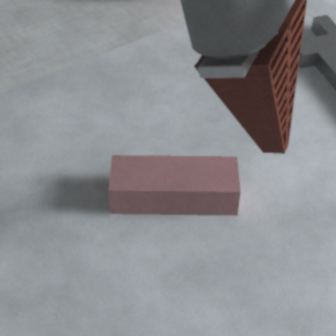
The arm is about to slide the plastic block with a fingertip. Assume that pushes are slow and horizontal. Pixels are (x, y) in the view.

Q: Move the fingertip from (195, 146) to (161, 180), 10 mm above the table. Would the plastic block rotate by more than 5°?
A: Yes.
